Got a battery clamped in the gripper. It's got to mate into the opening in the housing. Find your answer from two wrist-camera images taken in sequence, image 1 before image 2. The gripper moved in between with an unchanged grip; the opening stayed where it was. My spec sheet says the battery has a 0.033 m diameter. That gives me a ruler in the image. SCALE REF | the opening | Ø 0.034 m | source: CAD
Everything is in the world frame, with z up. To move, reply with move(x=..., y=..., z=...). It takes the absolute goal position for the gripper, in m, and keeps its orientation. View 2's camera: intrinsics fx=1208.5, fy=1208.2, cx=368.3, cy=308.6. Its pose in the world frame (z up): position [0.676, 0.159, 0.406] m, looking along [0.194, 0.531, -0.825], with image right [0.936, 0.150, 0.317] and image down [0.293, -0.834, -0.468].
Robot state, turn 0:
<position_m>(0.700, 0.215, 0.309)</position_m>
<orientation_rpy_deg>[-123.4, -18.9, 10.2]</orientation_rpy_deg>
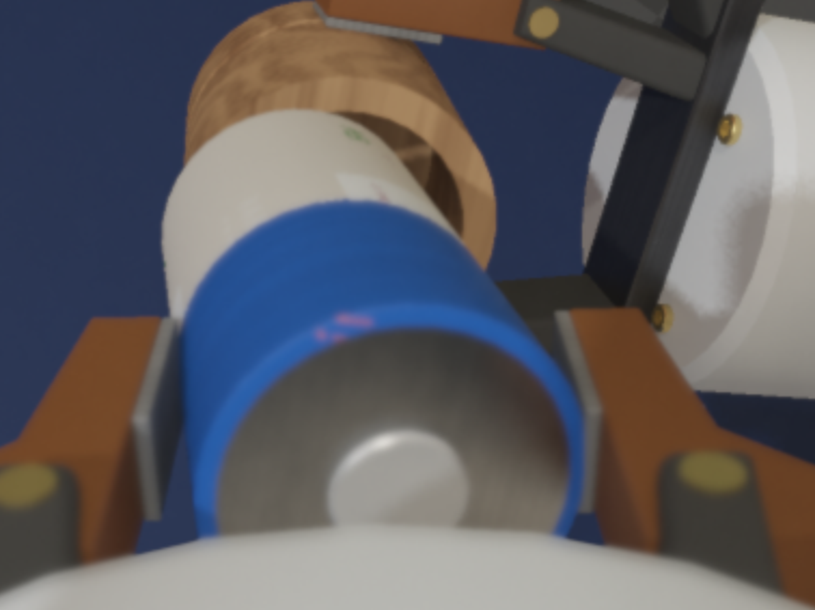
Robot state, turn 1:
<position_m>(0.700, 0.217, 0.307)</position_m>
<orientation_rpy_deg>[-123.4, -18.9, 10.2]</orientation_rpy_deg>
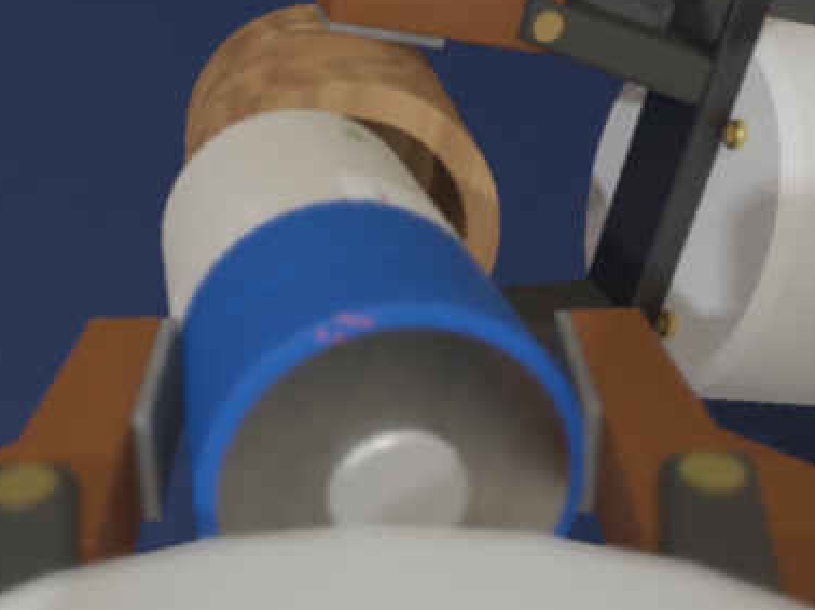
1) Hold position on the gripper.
move(x=0.700, y=0.217, z=0.307)

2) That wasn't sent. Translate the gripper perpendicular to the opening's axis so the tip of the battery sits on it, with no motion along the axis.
move(x=0.708, y=0.217, z=0.306)
